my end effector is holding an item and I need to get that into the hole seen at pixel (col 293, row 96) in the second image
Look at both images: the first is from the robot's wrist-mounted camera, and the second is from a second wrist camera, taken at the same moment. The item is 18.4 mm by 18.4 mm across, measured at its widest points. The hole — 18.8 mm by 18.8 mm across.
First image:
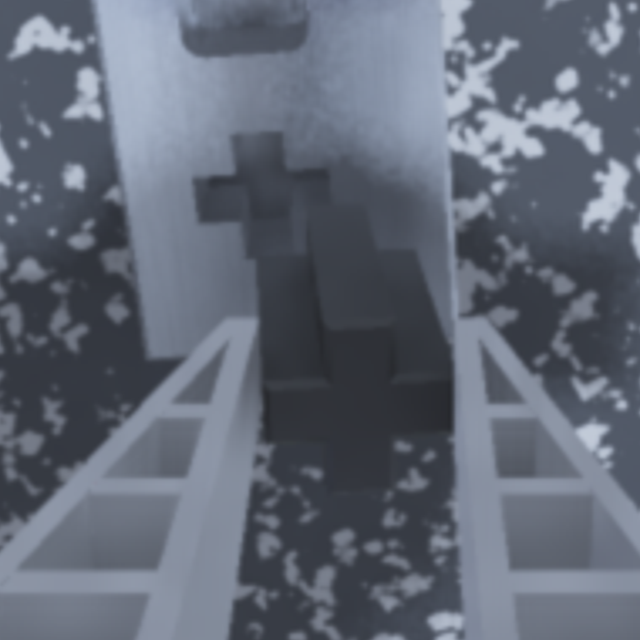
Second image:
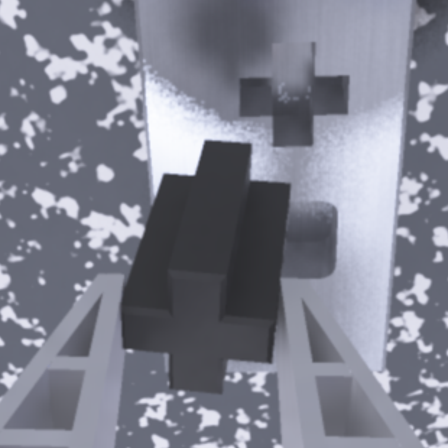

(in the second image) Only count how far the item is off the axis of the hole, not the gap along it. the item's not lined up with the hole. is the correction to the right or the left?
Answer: to the right

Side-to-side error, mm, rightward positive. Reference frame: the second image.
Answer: -10.6 mm

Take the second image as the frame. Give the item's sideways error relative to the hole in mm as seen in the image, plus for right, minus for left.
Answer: -10.6 mm

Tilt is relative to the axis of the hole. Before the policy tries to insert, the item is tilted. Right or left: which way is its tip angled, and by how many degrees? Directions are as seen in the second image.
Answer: Right, 5.0 degrees

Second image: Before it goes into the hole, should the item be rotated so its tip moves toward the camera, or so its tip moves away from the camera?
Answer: It should be rotated so its tip moves away from the camera.

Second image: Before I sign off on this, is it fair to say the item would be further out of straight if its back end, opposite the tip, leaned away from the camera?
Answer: Yes

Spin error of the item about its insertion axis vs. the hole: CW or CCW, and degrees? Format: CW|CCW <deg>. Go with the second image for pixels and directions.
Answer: CW 3.7

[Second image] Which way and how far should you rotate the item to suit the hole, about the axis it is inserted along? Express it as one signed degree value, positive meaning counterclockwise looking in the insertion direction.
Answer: +3.7°

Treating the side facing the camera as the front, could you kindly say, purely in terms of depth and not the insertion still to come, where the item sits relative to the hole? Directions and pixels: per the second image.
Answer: Behind it
